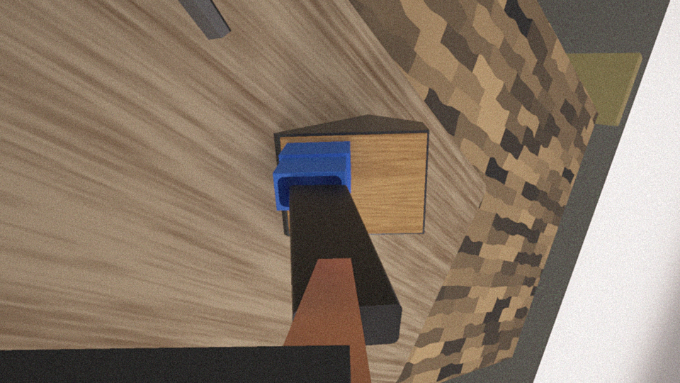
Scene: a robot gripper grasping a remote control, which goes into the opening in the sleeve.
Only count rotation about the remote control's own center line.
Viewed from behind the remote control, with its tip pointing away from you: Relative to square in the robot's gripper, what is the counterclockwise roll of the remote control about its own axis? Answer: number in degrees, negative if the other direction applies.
-4.5

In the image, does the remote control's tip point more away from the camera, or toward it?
away

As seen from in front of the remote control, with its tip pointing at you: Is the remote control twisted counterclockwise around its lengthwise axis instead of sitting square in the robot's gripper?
yes

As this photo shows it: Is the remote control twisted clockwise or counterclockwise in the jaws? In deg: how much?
clockwise, 4.5°

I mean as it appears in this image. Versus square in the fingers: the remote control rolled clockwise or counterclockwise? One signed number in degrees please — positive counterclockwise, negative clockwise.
-4.5
